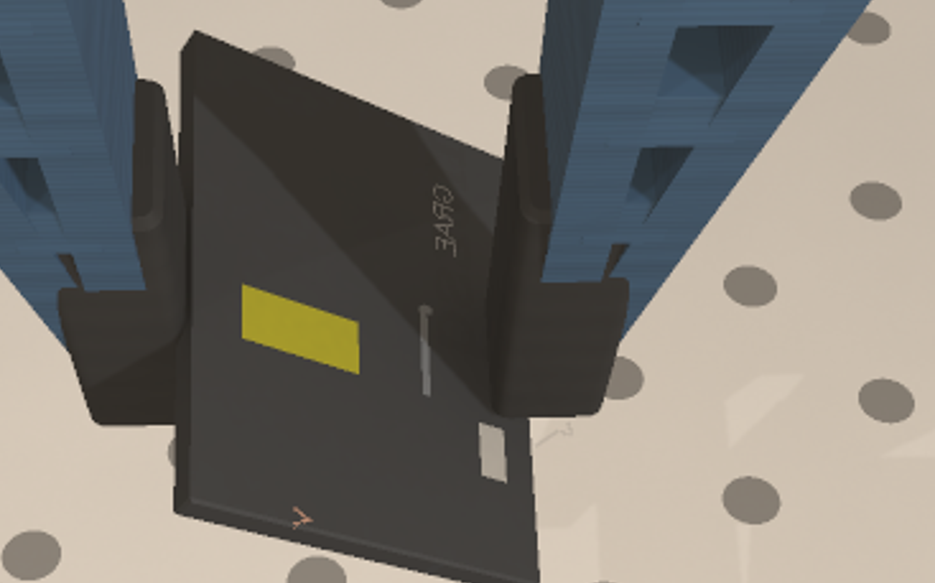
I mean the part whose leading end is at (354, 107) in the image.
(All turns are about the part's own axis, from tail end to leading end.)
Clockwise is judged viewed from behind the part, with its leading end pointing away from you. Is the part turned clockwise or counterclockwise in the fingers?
Clockwise
